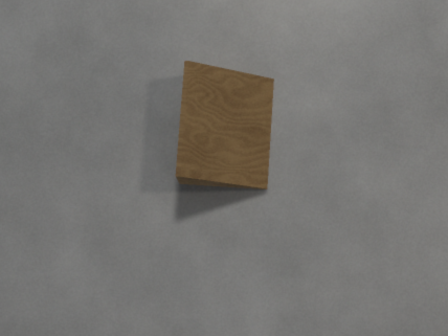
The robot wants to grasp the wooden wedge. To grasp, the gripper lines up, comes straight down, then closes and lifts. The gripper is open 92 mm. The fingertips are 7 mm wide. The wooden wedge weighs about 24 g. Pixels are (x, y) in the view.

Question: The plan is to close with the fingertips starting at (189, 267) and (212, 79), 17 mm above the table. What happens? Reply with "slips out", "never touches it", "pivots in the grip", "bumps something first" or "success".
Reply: bumps something first
